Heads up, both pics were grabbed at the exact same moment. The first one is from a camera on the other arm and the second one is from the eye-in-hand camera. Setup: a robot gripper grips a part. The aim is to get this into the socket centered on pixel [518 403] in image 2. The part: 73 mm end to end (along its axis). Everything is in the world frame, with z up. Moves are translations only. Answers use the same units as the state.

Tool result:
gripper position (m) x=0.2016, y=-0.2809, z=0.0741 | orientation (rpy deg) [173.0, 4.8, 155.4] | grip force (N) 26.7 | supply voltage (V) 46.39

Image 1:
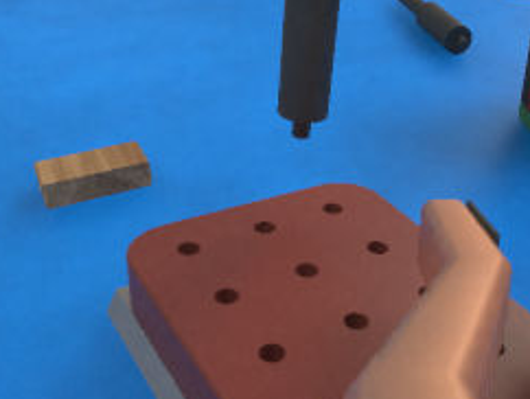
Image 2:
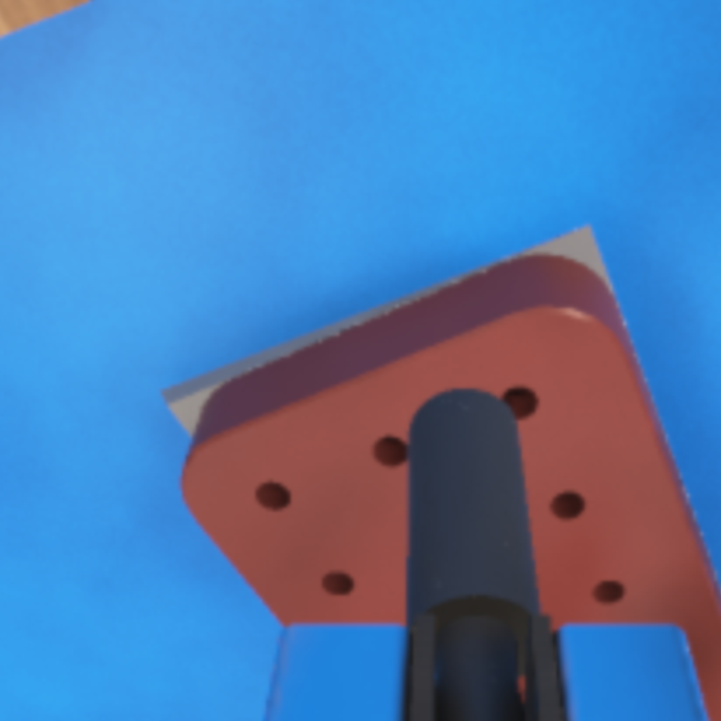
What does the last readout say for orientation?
[173.0, 4.8, 155.4]
